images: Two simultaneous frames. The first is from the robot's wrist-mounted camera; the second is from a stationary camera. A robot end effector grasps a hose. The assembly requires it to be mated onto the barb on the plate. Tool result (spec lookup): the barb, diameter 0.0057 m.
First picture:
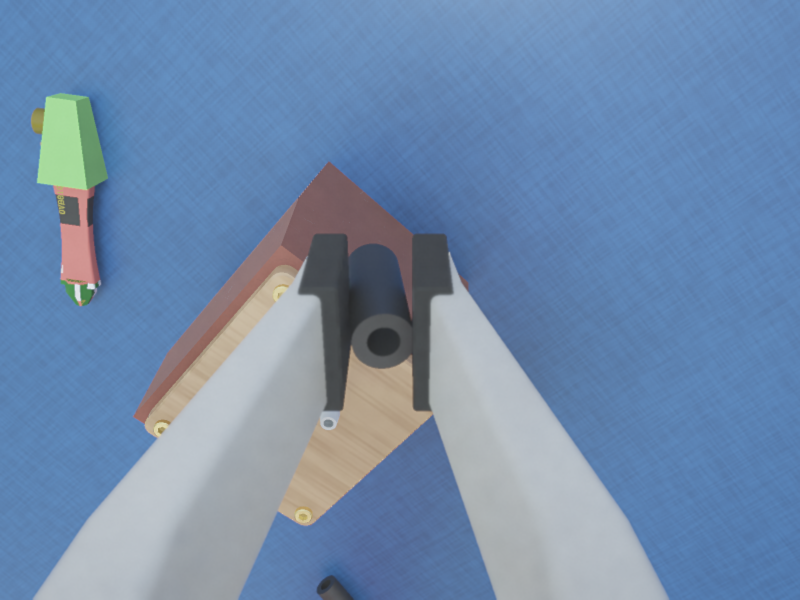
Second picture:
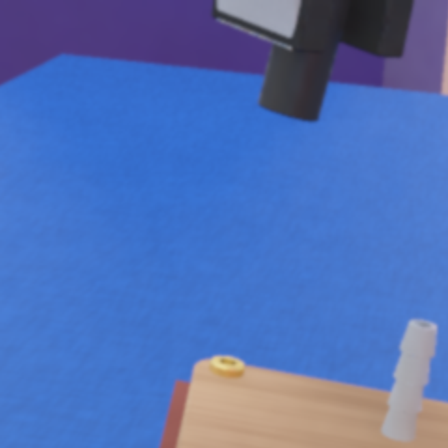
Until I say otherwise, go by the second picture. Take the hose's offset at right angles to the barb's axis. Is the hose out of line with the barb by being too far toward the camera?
No
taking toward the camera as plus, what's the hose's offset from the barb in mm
-49.6 mm
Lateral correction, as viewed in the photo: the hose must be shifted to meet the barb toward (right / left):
Right
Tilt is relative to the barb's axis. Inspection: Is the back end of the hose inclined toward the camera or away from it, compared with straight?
The back end is inclined 4° away from the camera.
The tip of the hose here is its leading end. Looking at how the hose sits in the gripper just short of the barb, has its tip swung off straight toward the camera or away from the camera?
Its tip has swung 4° toward the camera.
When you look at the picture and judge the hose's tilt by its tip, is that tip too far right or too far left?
The tip is too far left.
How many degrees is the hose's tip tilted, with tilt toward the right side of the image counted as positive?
-4°
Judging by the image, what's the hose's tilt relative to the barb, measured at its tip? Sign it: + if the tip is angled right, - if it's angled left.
-4°
